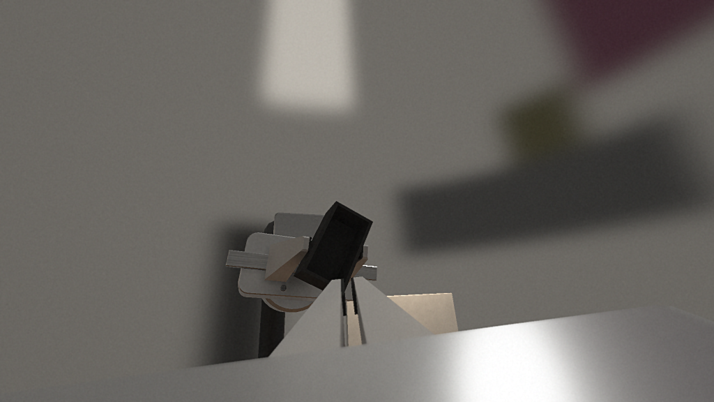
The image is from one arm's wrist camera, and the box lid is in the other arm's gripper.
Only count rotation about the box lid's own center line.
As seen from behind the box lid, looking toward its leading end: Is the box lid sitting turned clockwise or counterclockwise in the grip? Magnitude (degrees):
counterclockwise, 20°
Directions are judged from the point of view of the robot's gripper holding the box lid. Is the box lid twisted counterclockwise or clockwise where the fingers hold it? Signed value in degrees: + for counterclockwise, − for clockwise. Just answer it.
20
